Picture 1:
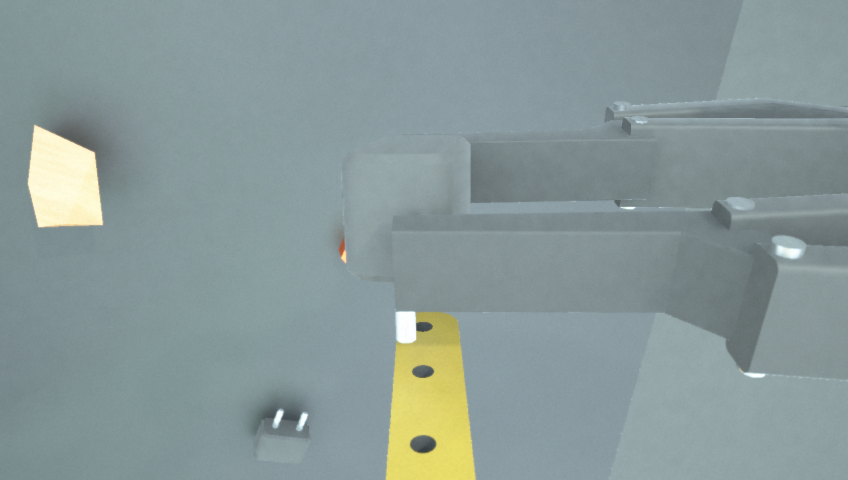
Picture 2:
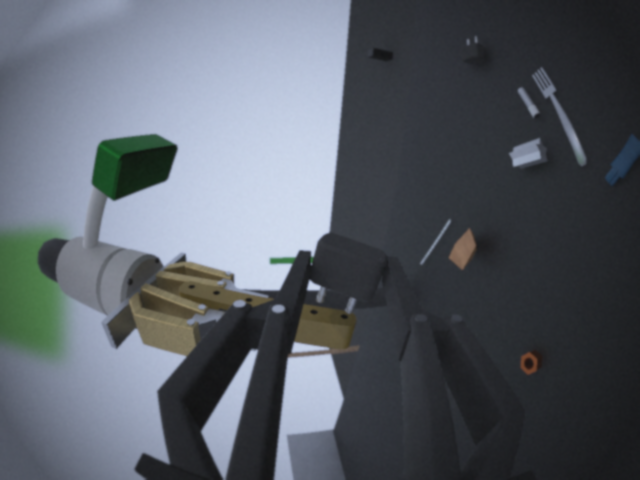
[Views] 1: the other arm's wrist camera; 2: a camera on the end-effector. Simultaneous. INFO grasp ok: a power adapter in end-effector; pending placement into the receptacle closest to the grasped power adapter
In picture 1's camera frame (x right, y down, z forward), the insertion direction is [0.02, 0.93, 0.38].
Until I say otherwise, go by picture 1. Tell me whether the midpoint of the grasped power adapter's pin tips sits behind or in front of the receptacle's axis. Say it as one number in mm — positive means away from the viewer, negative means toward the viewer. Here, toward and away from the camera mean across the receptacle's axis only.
2.1

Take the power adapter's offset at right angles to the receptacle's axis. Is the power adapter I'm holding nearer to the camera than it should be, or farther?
It's farther than it should be.

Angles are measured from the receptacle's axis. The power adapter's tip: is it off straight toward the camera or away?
Toward, by 6°.

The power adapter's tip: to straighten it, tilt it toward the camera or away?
Away, by 6°.

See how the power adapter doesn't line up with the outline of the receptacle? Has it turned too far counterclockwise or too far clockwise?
clockwise

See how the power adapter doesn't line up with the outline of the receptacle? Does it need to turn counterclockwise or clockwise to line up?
counterclockwise

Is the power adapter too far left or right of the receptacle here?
left

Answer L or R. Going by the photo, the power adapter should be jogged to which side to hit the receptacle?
R

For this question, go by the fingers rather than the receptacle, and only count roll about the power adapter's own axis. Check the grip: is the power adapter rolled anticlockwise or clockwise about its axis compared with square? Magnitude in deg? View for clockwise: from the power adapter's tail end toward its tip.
clockwise, 11°
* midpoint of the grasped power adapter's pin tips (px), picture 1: (415, 322)
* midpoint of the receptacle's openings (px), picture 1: (423, 347)
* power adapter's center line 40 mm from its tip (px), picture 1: (411, 149)
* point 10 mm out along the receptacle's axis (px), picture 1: (422, 309)
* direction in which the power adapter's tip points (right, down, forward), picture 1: [0.02, 0.96, 0.27]
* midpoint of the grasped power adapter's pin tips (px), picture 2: (334, 306)
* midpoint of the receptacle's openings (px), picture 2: (329, 314)
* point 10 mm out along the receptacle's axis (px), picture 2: (331, 301)
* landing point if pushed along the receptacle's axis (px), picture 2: (332, 313)
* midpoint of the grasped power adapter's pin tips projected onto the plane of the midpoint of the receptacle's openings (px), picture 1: (415, 342)
